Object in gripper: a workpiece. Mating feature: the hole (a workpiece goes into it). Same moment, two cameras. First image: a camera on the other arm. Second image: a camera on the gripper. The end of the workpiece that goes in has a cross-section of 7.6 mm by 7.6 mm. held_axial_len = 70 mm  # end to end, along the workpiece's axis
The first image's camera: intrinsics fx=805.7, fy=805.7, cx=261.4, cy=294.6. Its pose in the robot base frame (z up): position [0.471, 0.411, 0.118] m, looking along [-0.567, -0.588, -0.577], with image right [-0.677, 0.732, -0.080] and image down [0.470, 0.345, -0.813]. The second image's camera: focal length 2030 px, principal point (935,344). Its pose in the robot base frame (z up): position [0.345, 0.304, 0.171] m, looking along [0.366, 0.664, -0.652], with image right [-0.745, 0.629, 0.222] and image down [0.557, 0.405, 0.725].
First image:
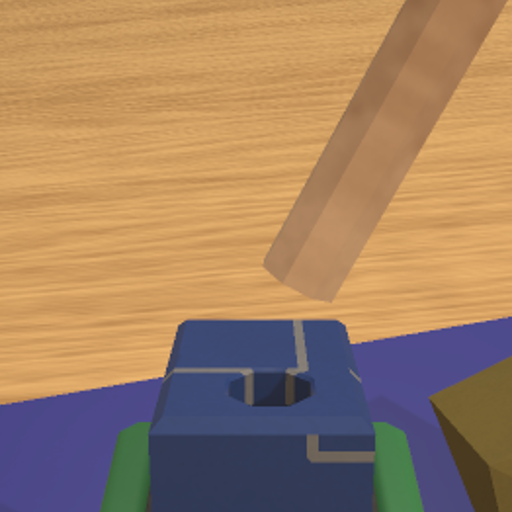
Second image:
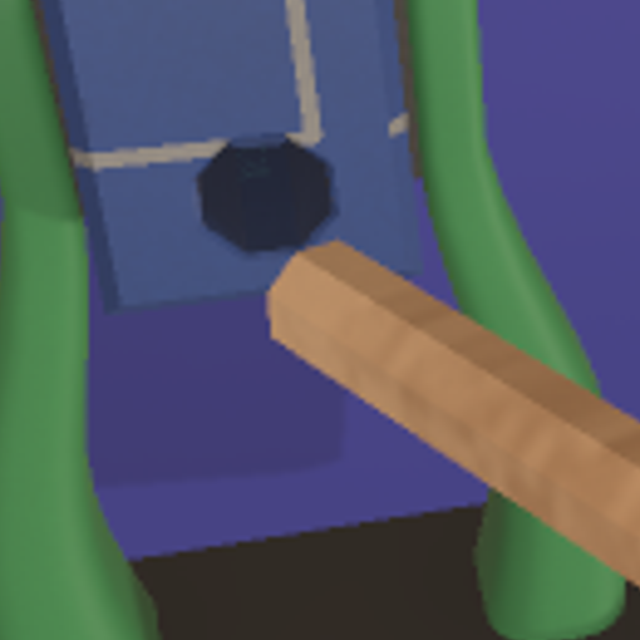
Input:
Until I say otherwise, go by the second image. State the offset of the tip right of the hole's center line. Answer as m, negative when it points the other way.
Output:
0.0027
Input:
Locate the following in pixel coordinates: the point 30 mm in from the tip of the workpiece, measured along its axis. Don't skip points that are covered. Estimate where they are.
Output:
(609,483)
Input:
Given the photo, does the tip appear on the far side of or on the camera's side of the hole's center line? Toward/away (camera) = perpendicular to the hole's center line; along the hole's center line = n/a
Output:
Far side
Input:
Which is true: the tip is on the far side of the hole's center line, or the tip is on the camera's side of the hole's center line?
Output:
Far side
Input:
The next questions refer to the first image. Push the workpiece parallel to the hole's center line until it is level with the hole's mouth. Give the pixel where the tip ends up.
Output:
(295,393)
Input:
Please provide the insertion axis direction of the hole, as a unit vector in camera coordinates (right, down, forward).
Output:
[0.00, 0.95, 0.32]
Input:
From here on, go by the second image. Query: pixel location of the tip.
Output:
(321,298)
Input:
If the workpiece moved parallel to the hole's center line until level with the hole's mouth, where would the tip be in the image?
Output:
(308,217)
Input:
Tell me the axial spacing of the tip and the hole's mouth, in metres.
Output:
0.0123 m
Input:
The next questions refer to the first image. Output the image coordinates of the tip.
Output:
(297,280)
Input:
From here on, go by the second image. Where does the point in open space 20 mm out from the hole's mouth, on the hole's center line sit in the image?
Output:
(282,336)
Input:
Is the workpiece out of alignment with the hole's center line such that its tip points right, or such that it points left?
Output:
Left
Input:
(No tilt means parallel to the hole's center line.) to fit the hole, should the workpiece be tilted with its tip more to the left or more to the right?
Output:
right
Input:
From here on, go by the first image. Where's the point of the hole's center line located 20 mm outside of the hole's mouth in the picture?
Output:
(270,199)
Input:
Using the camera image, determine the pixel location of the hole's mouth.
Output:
(269,385)
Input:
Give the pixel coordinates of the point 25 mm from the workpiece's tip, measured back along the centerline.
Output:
(429,46)
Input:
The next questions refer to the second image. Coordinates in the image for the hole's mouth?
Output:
(265,197)
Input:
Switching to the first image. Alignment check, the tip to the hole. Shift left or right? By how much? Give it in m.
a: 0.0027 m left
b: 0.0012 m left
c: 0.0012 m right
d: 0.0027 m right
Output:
a
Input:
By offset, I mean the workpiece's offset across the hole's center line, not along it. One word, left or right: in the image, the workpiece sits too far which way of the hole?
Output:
right
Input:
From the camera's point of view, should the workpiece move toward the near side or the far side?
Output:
Toward the far side.
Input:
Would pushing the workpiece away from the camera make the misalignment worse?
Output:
No
